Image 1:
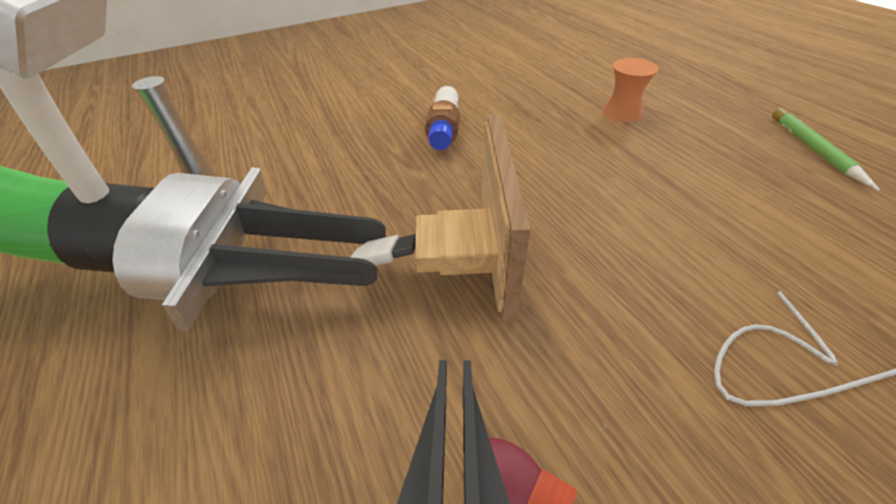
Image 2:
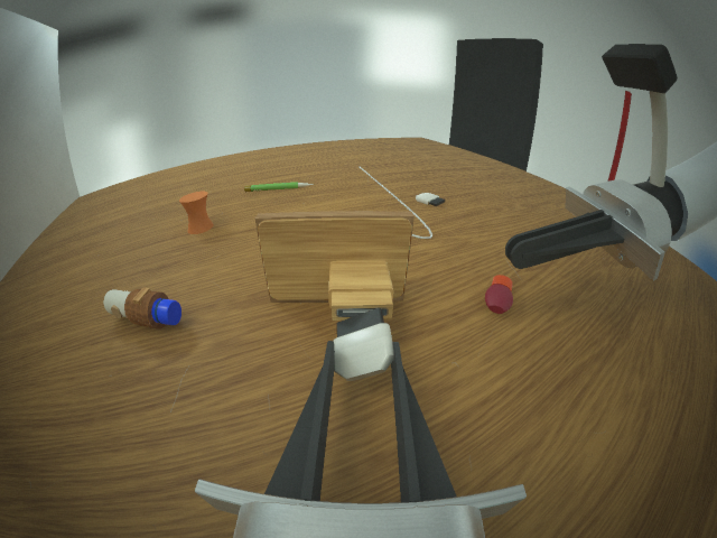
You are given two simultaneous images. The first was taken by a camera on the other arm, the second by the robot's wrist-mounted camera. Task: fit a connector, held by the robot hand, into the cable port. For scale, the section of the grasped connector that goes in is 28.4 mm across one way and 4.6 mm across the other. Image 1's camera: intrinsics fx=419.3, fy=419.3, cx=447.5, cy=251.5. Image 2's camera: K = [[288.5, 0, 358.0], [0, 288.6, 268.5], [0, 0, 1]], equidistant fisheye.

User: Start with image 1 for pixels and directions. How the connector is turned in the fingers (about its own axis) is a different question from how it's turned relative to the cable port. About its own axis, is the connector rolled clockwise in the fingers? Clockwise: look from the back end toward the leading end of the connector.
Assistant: no
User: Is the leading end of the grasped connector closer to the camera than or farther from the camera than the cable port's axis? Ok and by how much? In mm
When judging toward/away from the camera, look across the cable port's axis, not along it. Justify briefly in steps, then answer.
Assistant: Image 1: leading end at (415, 243), cable port at (416, 243)
Image 2: leading end at (358, 317), cable port at (362, 312)
Let g be the gap along the axis, d the offset away from image 1's camera, and s the offset downward in image 1
s ≈ 0.1 mm
In image 1 it looks 1.1 mm out along the axis: 1.0 g - 0.07 d = 1.1
In image 2 it looks -2.3 mm across the axis (right is positive): -0.78 d + 0.63 s = -2.3
Solving: g = 1.3 mm, d = 3.0 mm
Answer: farther, 3.0 mm
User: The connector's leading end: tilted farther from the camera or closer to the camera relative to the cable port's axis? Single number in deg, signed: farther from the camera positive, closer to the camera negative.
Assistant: -7
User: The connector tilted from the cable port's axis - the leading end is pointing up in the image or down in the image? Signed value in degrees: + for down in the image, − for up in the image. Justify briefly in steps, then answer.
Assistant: Leading end at (415, 243)
30 mm back along its center line: (365, 254)
If it were straight, that would be at (363, 245)
The difference has a component of 9.0 px down in the image
At about 1.73 px/mm, that's 9.0 / 1.73 = 5.2 mm
Its back end leans asin(5.2 / 30) = 10° that way, so its leading end points up in the image
Answer: -10
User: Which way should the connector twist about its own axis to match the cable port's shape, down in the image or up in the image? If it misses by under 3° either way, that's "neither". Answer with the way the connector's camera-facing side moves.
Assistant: down
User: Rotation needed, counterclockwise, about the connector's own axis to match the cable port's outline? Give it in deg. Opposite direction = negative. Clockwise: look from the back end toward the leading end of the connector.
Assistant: -28
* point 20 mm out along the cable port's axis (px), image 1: (381, 244)
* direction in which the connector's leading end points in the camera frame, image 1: [0.97, -0.22, -0.11]
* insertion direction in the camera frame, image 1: [1.00, -0.05, 0.00]
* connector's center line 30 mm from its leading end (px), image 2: (363, 363)
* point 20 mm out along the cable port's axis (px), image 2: (364, 338)
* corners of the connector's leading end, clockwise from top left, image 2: (335, 322), (379, 307), (382, 311), (339, 326)
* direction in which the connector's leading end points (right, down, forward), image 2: [-0.09, -0.72, 0.69]
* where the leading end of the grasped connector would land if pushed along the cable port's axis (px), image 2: (358, 315)
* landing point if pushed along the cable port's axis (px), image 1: (417, 243)
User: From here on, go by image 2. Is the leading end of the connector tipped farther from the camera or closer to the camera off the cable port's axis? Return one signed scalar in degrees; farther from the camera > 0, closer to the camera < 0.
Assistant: -12
